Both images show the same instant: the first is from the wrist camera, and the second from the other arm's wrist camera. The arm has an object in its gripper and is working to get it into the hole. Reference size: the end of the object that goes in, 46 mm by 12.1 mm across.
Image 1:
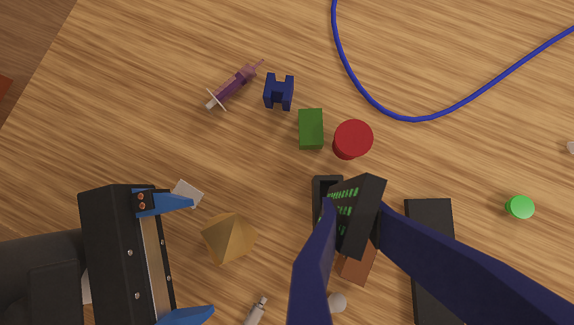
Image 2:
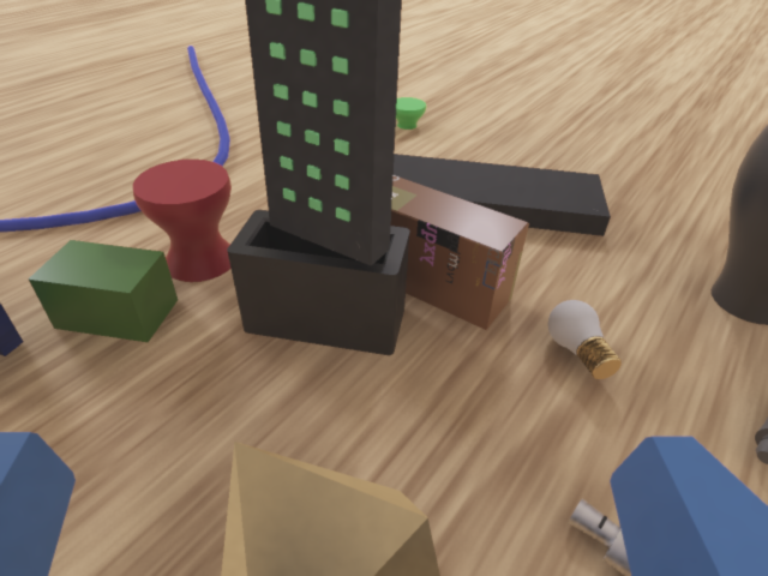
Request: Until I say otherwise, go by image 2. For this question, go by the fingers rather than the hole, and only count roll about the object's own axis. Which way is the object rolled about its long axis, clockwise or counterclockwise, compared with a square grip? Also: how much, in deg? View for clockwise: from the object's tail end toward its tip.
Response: 21.2° clockwise
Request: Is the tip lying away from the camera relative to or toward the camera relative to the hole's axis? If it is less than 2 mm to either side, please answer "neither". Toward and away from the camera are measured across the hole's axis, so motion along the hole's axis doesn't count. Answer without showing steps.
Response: toward
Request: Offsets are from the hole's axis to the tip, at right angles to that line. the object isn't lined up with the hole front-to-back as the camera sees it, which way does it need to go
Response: back, away from the camera
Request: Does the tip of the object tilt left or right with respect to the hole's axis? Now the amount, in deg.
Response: 0.9° left
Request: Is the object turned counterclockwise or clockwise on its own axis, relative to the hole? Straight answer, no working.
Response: clockwise
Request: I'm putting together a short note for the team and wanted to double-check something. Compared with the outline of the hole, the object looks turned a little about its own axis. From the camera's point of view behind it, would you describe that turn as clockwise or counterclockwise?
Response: Clockwise
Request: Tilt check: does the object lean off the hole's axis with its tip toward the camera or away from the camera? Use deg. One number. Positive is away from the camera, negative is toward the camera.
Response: -1.7
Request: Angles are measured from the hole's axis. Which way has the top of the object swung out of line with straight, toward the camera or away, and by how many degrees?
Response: Away from the camera, 1.7°
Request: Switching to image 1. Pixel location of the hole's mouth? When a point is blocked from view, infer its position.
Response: (329, 206)
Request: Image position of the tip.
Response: (327, 210)
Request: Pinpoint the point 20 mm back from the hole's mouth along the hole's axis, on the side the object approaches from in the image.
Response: (332, 206)
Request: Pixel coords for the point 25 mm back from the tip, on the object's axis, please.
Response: (331, 210)
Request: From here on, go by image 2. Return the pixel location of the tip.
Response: (328, 237)
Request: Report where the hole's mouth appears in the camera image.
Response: (321, 239)
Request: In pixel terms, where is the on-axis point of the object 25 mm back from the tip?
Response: (326, 176)
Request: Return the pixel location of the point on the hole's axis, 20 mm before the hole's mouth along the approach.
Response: (318, 193)
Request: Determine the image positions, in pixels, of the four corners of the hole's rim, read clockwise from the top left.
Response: (264, 219), (391, 235), (382, 262), (248, 244)
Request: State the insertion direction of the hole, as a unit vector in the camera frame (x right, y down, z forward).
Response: [-0.02, 0.76, 0.65]
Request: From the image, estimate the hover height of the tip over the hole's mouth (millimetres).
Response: 3.1
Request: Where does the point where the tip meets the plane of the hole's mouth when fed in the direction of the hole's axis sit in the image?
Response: (328, 244)
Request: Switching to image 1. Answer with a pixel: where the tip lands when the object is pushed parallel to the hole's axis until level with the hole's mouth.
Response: (327, 210)
